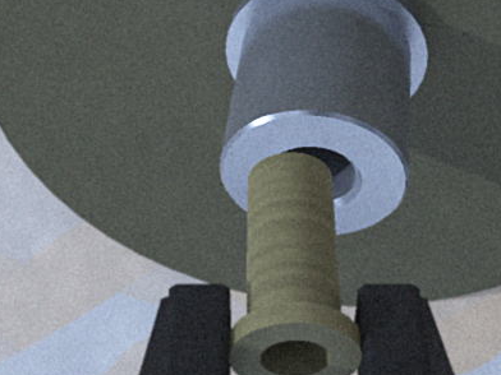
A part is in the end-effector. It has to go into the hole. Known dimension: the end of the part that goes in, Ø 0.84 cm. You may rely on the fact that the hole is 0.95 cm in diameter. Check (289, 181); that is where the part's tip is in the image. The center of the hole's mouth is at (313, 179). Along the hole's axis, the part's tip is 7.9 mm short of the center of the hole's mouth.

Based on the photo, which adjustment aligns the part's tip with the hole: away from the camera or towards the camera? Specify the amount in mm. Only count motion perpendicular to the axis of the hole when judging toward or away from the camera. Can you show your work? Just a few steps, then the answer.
Leading end at (289, 181), hole at (313, 179)
Gap along the axis ≈ 7.9 mm
Pushed straight in, it lands at (296, 124)
Its miss has a component of 53.4 px towards the camera
Scale that way ≈ 6.16 px/mm
Offset = 53.4 / 6.16 = 8.7 mm
So: 8.7 mm away
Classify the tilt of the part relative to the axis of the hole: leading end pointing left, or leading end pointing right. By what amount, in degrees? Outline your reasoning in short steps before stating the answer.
Leading end at (289, 181)
20 mm back along its center line: (295, 355)
If it were straight, that would be at (268, 356)
The difference has a component of 26.2 px right
At about 11.62 px/mm, that's 26.2 / 11.62 = 2.3 mm
Its back end leans asin(2.3 / 20) = 7° that way, so its leading end points left
So: 7° left
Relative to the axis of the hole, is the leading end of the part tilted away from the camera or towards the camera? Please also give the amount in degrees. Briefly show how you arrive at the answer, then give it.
If it were straight, the part would be seen about 50° from end-on
It's seen about 49° from end-on
Its back end leans 50 - 49 = 1° towards the camera, so its leading end points away from the camera
So: 1° away
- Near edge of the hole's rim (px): (316, 151)
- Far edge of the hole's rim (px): (310, 206)
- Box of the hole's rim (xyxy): [271, 150, 355, 206]
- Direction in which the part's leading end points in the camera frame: [0.00, -0.74, 0.67]
